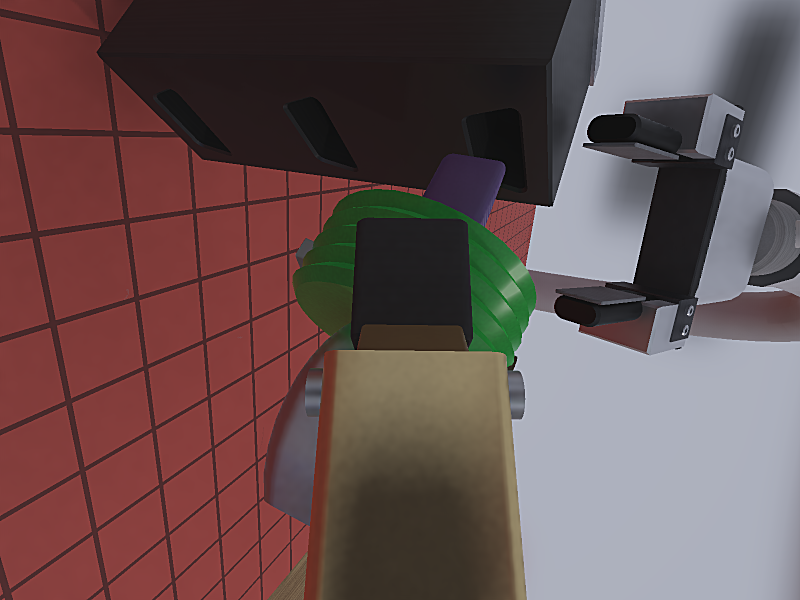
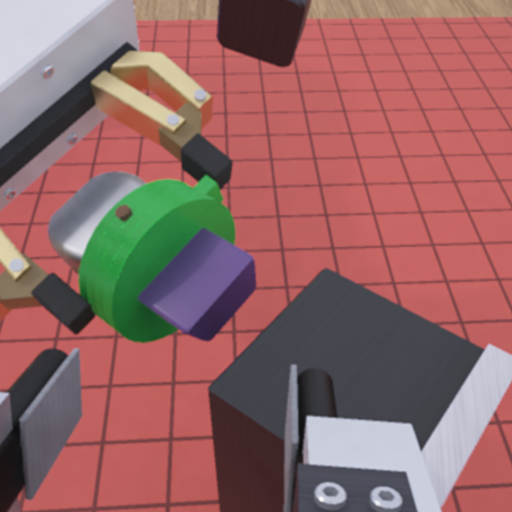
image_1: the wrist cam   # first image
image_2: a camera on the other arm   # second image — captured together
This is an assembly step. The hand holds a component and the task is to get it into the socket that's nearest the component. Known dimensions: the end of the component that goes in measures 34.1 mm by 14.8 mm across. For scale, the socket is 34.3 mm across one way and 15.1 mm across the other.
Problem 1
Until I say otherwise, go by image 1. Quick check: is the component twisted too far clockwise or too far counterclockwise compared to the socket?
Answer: clockwise
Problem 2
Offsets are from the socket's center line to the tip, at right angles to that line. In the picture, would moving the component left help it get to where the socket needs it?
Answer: No
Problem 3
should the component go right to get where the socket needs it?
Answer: yes
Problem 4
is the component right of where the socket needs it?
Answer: no
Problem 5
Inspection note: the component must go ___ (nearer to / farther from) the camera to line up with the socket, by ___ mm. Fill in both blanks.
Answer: Farther from, 11 mm
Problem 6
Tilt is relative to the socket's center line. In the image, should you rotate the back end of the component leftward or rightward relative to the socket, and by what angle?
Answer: Rightward, 5°
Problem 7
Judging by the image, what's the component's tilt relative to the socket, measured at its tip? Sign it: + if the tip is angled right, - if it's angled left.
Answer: 5°
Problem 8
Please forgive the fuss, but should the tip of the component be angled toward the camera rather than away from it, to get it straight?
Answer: Yes
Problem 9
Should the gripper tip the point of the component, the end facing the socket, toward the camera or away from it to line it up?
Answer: Toward the camera
